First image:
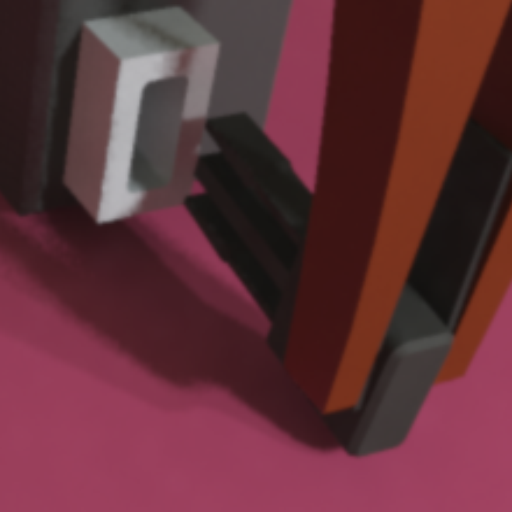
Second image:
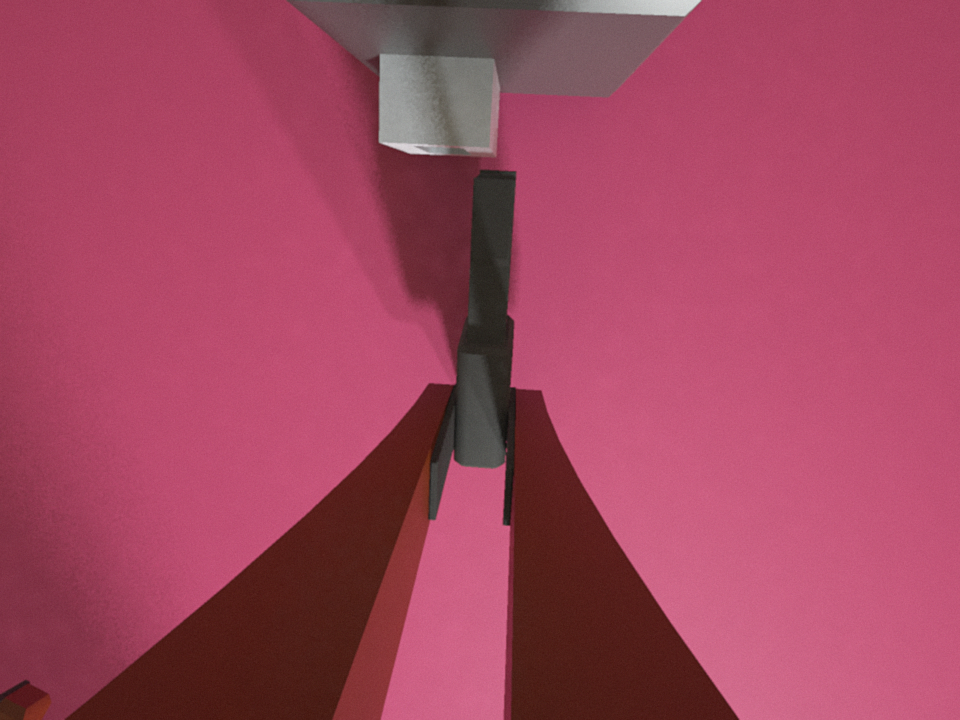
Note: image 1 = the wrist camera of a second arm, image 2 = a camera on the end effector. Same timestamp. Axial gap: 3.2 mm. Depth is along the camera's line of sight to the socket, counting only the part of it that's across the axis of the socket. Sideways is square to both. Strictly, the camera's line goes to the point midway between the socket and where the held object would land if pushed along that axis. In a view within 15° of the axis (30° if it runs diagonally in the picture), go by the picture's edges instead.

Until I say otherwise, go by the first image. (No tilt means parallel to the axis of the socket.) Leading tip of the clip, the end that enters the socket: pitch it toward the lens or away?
Away

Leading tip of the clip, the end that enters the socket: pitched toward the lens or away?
Toward the lens

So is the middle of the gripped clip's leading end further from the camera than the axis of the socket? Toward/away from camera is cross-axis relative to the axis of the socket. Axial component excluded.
Yes

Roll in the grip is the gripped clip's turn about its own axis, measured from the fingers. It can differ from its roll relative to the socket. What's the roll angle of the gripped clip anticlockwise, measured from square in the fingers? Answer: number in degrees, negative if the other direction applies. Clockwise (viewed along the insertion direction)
0

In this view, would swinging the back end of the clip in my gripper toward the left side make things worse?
Yes

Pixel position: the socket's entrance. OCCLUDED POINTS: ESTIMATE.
[156, 135]

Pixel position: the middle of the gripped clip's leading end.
[213, 159]

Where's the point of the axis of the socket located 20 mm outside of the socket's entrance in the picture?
[227, 209]

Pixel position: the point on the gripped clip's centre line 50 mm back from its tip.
[399, 398]

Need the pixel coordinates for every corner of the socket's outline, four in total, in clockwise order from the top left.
[142, 82], [190, 73], [170, 185], [125, 194]

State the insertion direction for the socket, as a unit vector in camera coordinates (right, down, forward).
[-0.37, -0.65, 0.67]

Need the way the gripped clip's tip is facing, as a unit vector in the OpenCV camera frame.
[-0.36, -0.73, 0.58]

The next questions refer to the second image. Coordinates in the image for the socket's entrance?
[444, 150]

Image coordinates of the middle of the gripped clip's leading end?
[496, 174]

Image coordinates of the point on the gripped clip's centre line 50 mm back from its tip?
[482, 438]

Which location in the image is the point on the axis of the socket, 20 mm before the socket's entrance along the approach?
[440, 274]

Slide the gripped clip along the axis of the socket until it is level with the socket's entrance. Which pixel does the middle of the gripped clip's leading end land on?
[497, 154]

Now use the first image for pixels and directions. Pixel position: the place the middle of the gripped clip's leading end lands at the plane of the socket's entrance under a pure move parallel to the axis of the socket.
[203, 148]
